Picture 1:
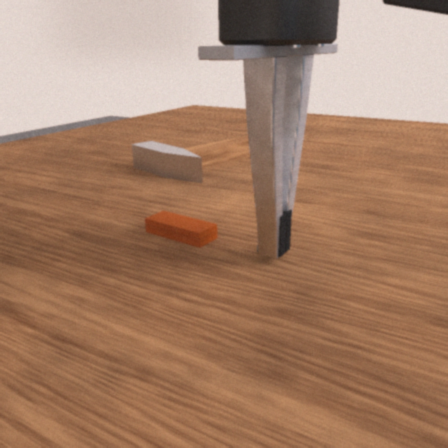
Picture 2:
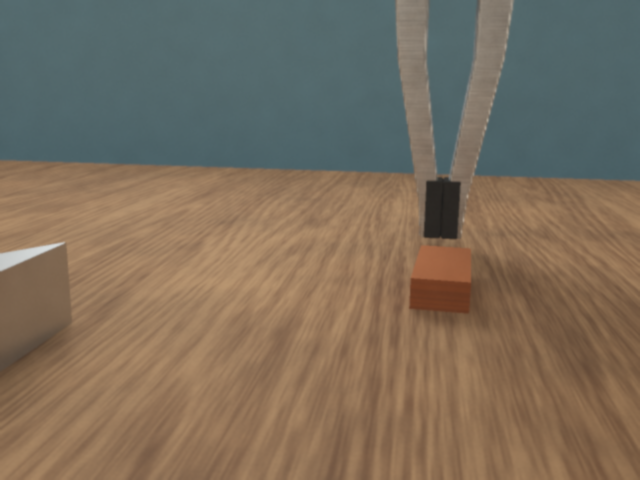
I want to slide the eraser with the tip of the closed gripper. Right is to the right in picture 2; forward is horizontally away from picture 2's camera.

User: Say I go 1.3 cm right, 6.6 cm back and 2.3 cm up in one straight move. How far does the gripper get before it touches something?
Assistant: All the way
